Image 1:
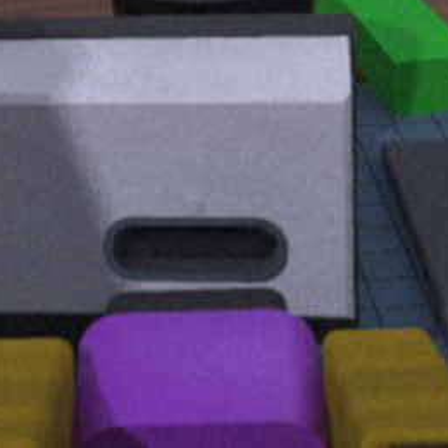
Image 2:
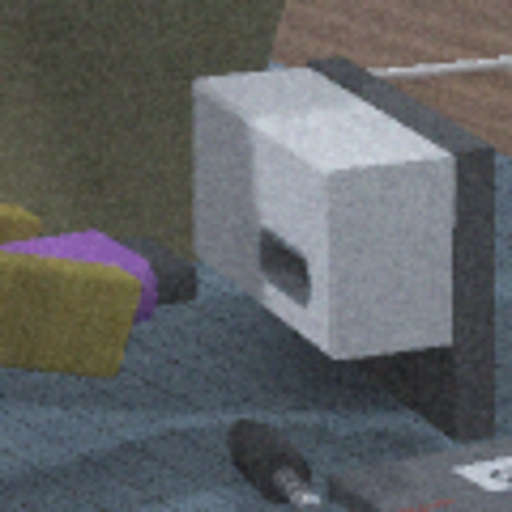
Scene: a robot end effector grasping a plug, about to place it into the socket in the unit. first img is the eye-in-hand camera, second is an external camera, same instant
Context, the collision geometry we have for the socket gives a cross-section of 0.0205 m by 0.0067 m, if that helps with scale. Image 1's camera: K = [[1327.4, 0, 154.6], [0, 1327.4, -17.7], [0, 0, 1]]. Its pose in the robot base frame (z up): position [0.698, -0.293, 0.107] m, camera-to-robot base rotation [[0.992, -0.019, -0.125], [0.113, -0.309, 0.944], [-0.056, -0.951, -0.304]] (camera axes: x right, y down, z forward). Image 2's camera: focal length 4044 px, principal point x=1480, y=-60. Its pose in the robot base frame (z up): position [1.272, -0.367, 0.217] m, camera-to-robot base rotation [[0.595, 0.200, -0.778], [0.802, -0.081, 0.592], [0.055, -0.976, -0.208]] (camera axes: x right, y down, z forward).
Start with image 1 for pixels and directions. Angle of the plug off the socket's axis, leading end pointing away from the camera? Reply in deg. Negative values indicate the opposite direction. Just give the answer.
1.6
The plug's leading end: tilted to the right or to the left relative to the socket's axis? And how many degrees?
6.0 degrees left
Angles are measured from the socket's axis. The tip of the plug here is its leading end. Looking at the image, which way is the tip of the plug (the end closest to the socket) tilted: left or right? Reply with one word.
left
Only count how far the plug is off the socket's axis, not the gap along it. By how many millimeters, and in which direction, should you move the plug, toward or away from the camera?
3.0 mm away from the camera
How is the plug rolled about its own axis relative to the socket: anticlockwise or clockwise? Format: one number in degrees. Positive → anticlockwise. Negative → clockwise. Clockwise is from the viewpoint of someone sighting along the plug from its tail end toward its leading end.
-1.0
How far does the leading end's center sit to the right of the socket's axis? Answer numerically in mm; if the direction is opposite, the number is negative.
1.3
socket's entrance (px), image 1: x=195, y=249
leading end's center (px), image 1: x=196, y=312
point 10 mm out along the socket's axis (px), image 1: x=187, y=292
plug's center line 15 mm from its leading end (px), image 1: x=198, y=394
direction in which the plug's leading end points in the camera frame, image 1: [0.01, -0.30, 0.95]
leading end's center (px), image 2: x=170, y=268
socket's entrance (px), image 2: x=284, y=266
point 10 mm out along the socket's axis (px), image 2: x=221, y=274
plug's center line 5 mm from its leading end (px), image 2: x=138, y=272
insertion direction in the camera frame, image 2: [0.81, -0.08, 0.59]
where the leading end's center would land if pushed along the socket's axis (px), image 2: x=288, y=253
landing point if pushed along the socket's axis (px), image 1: x=209, y=230
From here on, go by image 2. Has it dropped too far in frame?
No
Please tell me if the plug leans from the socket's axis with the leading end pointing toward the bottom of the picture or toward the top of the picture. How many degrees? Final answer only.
1.5 degrees up
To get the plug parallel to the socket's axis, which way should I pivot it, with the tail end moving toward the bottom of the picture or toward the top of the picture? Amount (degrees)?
1.5 degrees up
